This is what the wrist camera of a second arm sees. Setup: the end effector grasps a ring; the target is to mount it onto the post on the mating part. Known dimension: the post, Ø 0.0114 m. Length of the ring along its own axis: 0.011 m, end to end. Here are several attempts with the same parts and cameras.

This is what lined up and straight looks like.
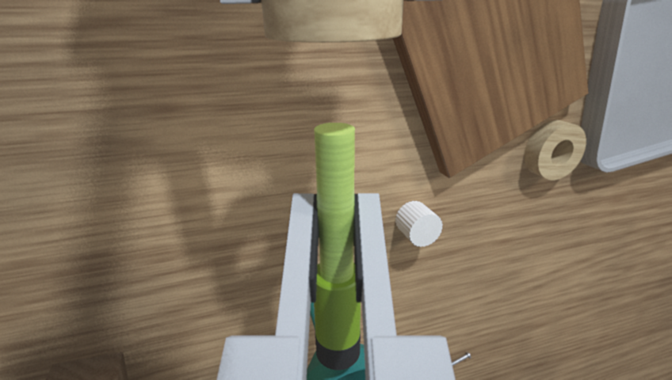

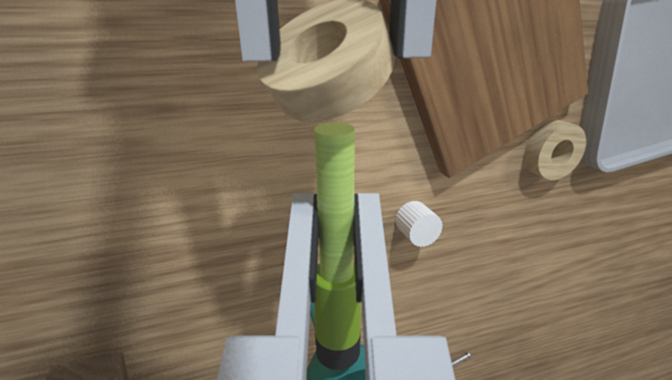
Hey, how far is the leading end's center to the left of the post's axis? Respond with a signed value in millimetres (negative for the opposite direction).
0.1

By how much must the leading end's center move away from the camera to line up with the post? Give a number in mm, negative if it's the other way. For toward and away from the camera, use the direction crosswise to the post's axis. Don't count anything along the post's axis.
-2.7

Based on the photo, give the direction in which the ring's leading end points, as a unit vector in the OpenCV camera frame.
[0.36, 0.54, 0.76]

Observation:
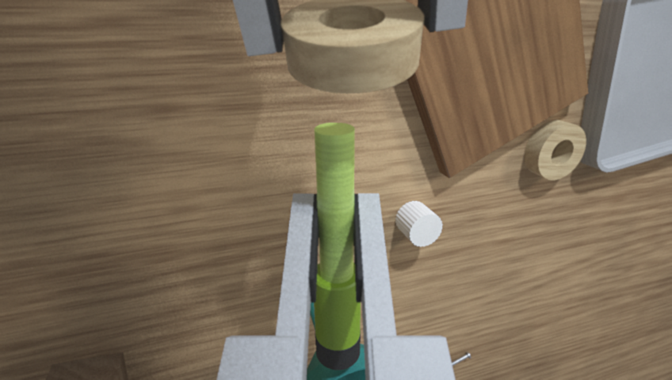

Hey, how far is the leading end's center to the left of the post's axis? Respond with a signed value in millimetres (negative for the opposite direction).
-4.9

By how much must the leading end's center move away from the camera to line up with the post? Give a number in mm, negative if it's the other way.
-0.2

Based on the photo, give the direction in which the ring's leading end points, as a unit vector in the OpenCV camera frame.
[0.05, 0.72, 0.69]

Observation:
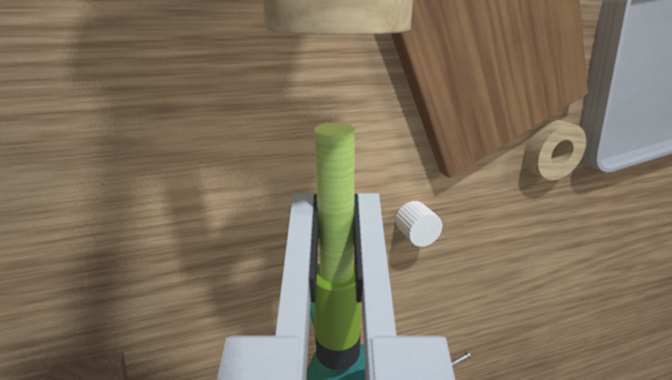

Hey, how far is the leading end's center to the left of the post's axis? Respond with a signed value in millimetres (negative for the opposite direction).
-1.1

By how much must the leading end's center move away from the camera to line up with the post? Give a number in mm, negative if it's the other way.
5.6

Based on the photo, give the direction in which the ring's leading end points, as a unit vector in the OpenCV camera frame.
[-0.01, 0.89, 0.46]

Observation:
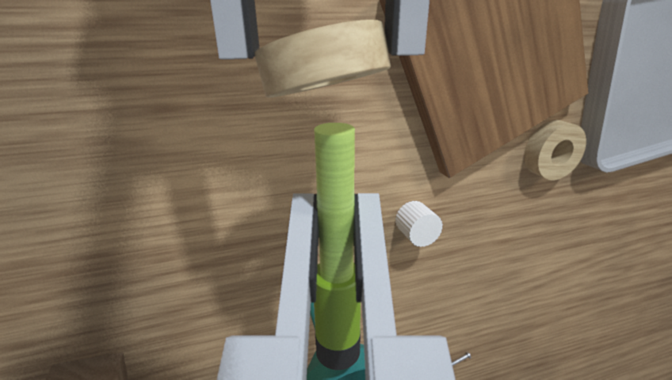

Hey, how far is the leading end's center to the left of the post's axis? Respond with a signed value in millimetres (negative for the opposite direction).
1.5

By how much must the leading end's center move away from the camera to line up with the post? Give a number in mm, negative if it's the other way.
-0.5

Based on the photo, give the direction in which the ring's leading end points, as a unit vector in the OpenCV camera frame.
[0.22, 0.95, 0.23]

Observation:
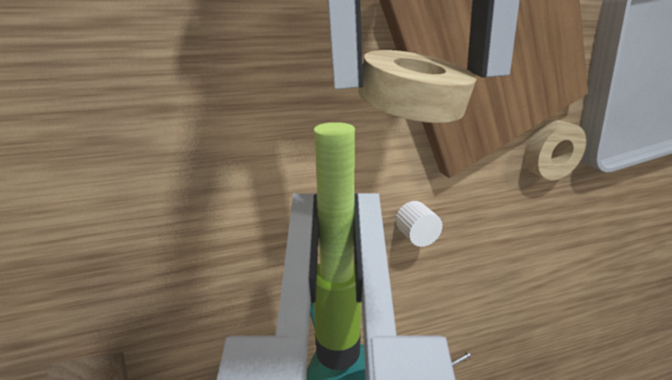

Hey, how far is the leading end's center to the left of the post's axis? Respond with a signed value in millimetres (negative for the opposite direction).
-22.2

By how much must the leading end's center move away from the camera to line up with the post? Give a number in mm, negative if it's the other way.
-19.2

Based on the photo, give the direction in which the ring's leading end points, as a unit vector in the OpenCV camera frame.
[-0.15, 0.83, 0.54]

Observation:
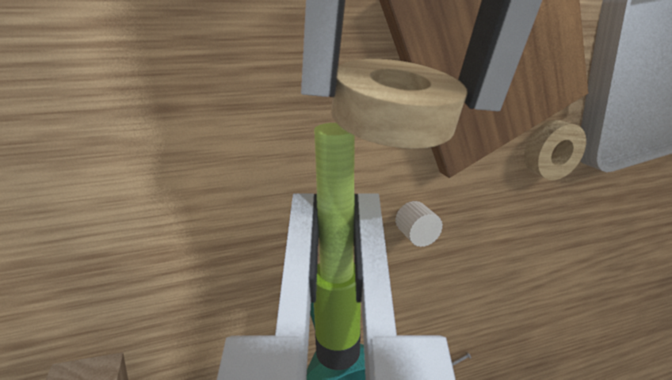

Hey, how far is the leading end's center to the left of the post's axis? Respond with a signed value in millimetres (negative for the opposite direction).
-15.9

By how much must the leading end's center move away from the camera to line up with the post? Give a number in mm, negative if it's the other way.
0.0

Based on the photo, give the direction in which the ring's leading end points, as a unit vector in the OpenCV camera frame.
[-0.10, 0.81, 0.57]
